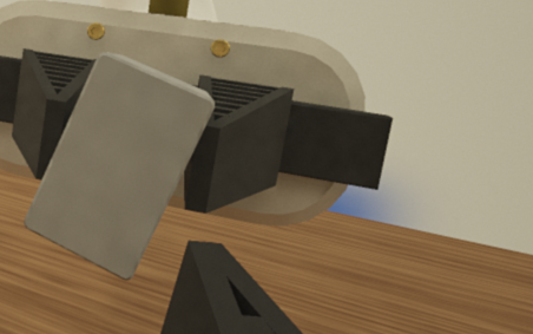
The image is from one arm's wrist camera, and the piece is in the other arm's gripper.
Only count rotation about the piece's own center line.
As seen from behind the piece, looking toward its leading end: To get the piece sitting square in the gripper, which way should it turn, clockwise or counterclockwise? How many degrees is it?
Clockwise, 15 deg
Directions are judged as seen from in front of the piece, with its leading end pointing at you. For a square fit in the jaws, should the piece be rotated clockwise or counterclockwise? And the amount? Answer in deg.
Counterclockwise, 15 deg
